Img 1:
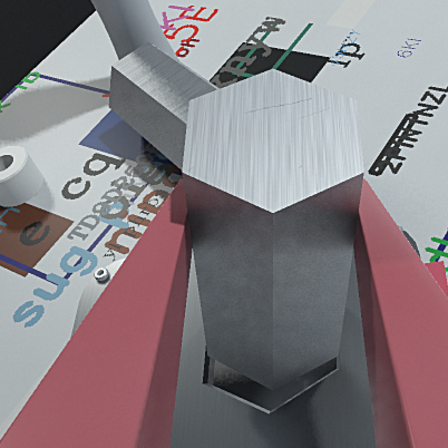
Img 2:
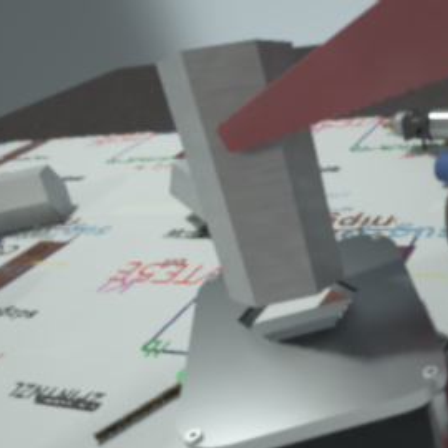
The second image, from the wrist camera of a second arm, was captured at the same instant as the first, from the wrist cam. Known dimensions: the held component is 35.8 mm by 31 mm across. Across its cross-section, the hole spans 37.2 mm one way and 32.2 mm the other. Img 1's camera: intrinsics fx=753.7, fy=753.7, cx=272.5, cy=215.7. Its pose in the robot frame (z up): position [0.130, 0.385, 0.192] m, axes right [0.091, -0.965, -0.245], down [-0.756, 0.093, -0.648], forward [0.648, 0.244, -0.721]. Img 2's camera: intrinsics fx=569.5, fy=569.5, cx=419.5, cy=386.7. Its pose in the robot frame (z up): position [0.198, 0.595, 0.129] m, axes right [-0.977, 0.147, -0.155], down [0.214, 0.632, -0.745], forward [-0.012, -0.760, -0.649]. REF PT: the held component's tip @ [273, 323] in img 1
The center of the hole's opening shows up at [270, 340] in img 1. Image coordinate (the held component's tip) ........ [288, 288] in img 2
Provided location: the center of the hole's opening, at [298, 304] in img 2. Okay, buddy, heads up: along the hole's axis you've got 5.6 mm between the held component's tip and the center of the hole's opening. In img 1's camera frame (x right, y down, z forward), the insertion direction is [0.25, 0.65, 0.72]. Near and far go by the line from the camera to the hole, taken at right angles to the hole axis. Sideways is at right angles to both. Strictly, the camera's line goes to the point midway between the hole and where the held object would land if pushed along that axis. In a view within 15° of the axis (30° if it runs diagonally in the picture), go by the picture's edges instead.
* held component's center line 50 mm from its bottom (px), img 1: [273, 189]
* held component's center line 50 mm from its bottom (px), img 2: [241, 113]
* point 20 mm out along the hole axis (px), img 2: [278, 248]
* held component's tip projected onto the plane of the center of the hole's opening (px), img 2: [293, 303]
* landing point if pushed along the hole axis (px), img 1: [278, 335]
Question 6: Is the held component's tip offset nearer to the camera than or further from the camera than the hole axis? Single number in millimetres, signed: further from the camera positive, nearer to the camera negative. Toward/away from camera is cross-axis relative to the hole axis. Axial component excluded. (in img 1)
0.6
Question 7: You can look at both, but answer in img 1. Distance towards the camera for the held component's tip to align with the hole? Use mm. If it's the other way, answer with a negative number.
0.6
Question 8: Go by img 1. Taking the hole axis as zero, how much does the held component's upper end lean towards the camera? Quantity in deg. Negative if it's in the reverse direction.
8
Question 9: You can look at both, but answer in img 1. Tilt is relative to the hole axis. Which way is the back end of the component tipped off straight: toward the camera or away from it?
The back end is tipped toward the camera.
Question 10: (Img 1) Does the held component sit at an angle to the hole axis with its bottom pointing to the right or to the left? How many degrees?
left, 12°
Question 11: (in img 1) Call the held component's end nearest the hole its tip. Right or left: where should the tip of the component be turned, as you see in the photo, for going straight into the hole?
right
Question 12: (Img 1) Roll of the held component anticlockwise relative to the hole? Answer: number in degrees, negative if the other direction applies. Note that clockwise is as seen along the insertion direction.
1
